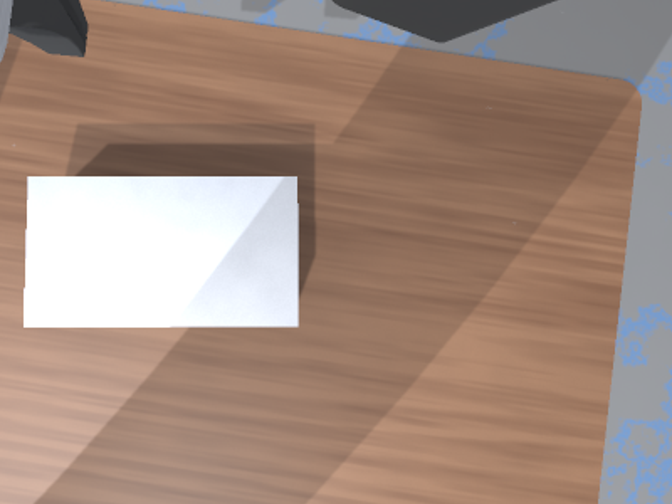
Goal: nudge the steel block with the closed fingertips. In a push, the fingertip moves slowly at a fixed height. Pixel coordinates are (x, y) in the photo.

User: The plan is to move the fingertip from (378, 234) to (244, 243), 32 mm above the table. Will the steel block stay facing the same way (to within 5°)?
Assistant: Yes
